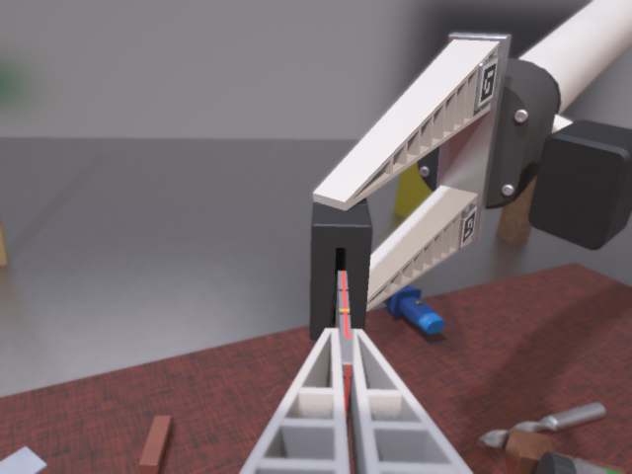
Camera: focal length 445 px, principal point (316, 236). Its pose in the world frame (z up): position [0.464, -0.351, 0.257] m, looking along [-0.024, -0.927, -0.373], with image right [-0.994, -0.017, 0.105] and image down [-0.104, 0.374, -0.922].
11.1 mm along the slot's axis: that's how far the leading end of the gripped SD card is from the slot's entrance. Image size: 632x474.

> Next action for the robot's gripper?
It's lined up and straight, so guide it straight in.
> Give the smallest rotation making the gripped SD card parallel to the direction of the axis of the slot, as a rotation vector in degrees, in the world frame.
[0, 0, 0]
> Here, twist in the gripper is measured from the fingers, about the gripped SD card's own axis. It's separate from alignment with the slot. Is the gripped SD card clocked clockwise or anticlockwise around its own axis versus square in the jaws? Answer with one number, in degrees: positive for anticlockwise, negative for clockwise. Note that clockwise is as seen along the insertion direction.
0
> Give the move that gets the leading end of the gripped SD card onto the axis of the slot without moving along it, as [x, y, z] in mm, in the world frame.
[0.0, 0.0, 0.0]
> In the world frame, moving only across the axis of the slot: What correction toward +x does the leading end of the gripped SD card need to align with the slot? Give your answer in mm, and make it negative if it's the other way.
0.0
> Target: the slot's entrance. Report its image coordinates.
(339, 287)
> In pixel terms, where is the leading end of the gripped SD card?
(340, 311)
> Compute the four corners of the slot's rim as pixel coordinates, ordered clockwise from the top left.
(335, 247), (346, 248), (342, 324), (332, 323)
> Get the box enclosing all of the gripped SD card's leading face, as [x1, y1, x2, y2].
[334, 270, 346, 348]
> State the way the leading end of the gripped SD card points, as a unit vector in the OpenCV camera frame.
[0.02, -0.44, 0.90]
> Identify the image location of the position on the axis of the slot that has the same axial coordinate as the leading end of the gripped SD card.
(340, 311)
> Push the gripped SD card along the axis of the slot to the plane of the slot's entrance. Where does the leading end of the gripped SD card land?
(339, 287)
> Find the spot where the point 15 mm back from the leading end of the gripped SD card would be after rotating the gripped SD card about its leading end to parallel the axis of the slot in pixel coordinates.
(341, 351)
